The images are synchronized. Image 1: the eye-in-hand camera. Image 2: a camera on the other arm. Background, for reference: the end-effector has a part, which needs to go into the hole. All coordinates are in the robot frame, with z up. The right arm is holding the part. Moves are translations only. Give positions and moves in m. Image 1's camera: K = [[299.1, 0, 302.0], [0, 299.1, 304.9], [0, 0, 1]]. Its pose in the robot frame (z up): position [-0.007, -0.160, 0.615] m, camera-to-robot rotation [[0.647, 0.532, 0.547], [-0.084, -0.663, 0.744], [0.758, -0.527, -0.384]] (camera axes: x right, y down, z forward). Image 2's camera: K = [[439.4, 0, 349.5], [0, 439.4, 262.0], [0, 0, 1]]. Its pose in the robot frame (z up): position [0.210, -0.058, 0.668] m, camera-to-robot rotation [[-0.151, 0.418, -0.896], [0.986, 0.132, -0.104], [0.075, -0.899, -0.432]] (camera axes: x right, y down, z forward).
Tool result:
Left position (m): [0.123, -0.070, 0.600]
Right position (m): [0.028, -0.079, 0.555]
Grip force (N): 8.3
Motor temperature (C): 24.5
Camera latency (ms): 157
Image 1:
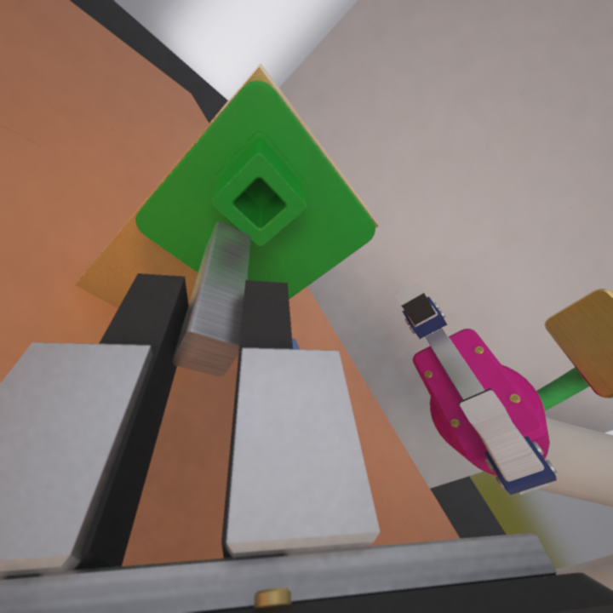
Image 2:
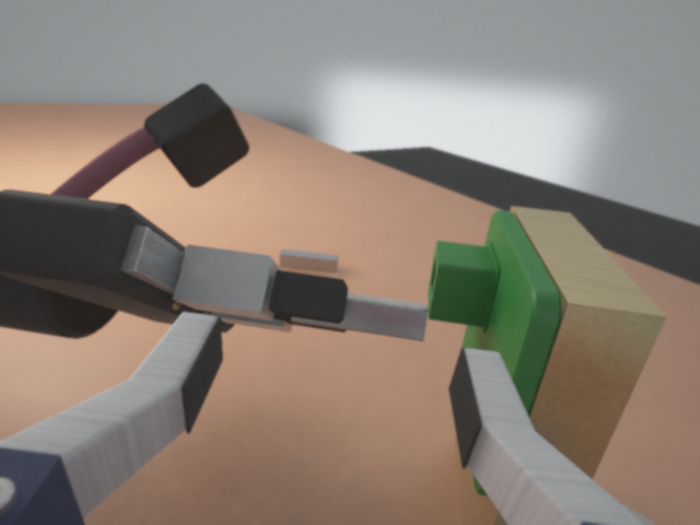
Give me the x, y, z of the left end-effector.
[0.123, -0.070, 0.600]
